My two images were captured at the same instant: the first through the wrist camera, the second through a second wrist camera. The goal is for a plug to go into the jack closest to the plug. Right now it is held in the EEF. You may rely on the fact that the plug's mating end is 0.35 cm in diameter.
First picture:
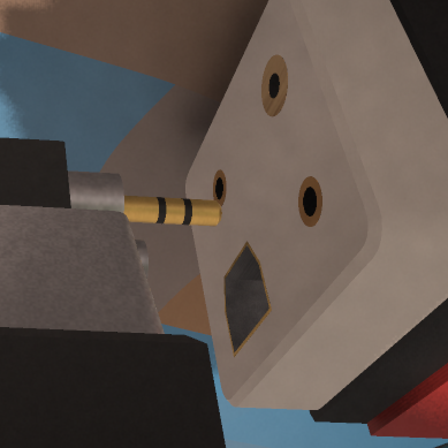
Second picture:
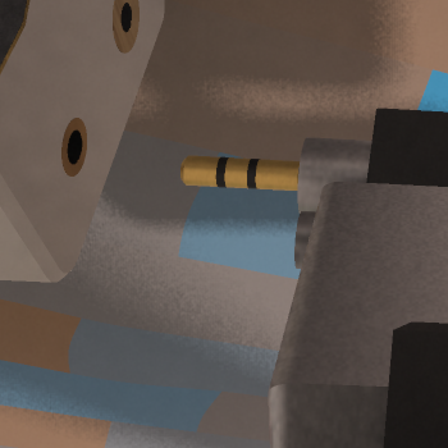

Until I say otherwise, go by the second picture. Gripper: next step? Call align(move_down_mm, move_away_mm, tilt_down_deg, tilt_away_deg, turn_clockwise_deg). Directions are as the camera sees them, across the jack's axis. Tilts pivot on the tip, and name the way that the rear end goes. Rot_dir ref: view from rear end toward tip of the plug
align(-2.0, 1.6, 0, 0, 0)

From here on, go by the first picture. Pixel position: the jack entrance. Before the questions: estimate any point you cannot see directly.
(310, 201)

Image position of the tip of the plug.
(218, 213)

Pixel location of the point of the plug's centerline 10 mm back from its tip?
(145, 209)

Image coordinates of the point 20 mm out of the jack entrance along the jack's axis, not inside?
(167, 193)

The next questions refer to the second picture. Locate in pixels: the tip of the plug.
(183, 170)

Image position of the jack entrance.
(74, 147)

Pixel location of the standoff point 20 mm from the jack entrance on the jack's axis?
(246, 156)

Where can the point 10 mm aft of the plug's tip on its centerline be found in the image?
(270, 174)

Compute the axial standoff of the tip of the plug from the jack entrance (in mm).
13.3

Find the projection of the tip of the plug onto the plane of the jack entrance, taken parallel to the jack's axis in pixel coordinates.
(66, 163)

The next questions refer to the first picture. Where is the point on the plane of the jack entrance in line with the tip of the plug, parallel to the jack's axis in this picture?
(314, 218)

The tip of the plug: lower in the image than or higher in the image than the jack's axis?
Lower

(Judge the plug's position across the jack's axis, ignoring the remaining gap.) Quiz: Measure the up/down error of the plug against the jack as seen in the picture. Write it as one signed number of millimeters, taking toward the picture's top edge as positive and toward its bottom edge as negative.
-2.2 mm

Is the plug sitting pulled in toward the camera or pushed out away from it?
Pulled in toward the camera, 1.3 mm.

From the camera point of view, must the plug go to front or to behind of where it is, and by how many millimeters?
To behind, 1.3 mm
